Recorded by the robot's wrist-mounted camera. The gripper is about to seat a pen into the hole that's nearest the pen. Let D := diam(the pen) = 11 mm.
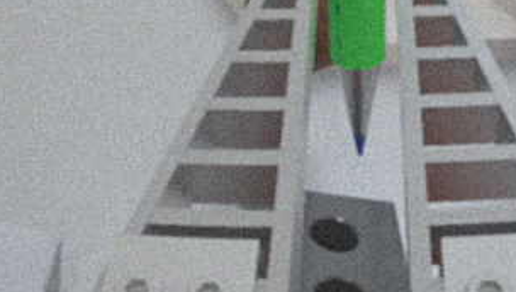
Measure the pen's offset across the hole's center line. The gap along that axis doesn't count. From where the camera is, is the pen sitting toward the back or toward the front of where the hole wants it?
front
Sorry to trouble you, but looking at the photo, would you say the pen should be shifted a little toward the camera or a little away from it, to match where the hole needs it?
away
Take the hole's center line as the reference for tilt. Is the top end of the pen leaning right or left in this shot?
Left.
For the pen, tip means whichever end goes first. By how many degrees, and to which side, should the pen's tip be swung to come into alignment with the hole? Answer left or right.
14 degrees, left
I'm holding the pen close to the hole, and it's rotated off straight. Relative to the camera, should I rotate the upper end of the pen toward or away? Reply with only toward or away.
away
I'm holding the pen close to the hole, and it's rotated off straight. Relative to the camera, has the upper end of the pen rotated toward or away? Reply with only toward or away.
toward
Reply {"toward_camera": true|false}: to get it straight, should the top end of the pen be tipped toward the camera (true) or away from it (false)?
{"toward_camera": false}
